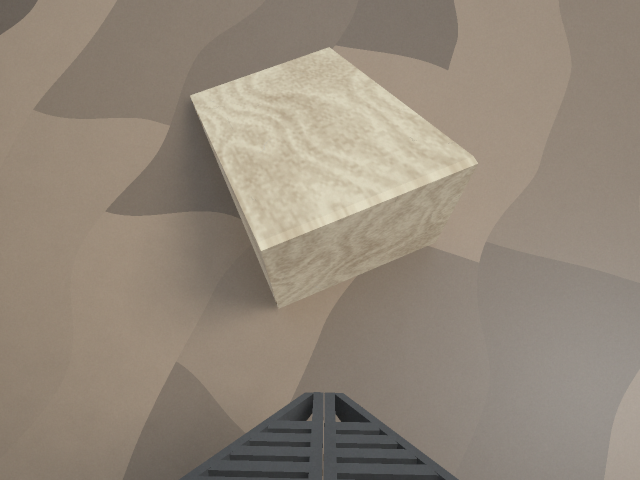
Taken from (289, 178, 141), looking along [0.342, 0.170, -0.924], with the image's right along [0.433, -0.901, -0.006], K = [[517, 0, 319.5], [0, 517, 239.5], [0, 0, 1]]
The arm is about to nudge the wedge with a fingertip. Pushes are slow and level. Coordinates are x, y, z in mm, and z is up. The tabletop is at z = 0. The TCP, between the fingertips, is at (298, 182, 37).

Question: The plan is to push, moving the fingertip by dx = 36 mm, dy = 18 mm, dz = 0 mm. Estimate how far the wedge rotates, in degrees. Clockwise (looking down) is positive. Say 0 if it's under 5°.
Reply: 0

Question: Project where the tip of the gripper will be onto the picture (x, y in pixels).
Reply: (320, 213)

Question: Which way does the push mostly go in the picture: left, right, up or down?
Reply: up

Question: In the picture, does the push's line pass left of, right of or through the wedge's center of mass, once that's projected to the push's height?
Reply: Through it

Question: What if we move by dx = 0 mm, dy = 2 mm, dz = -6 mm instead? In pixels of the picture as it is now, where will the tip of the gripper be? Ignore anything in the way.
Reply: (314, 399)

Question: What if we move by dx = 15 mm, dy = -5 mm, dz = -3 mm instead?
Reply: (378, 345)
